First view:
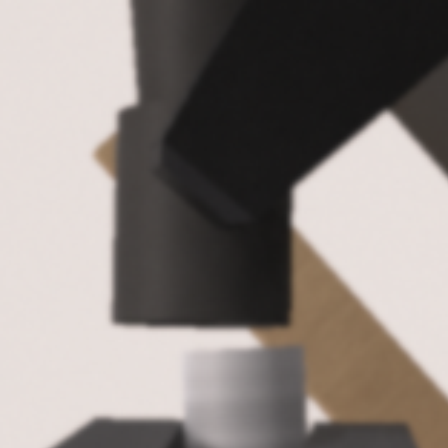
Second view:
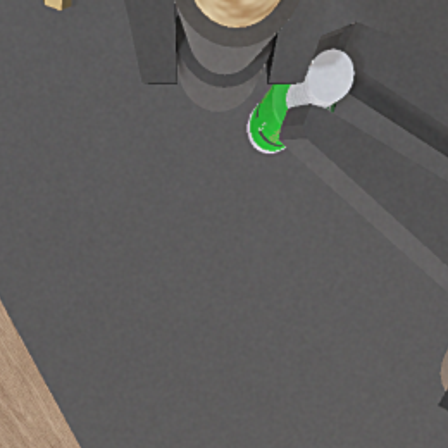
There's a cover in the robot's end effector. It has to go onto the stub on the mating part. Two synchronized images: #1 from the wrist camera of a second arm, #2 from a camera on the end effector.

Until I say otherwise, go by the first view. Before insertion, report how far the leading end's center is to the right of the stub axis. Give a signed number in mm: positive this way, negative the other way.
-4
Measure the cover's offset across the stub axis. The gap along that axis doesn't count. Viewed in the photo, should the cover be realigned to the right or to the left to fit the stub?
Right
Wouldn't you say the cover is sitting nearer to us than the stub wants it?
No
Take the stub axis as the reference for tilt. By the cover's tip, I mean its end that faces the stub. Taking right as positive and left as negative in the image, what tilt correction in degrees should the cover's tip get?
3.5°
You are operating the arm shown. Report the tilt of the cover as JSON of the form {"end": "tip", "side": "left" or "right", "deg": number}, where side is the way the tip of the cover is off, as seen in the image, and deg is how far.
{"end": "tip", "side": "left", "deg": 3.5}
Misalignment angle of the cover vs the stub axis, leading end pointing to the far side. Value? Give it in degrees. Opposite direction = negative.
-0.4
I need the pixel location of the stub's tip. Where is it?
[242, 348]
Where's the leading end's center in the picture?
[201, 326]
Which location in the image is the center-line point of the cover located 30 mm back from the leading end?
[208, 38]
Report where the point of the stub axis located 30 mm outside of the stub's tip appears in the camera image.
[228, 3]
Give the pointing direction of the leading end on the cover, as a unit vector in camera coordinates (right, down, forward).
[-0.01, 1.00, -0.07]
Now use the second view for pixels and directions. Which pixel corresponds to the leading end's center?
[218, 65]
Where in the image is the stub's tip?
[330, 76]
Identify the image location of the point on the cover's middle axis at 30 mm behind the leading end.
[228, 14]
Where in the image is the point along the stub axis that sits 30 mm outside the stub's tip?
[371, 41]
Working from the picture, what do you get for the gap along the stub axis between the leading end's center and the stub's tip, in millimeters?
3 mm
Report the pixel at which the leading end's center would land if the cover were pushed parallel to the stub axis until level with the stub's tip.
[218, 68]
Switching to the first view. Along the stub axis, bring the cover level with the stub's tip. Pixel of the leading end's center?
[202, 353]
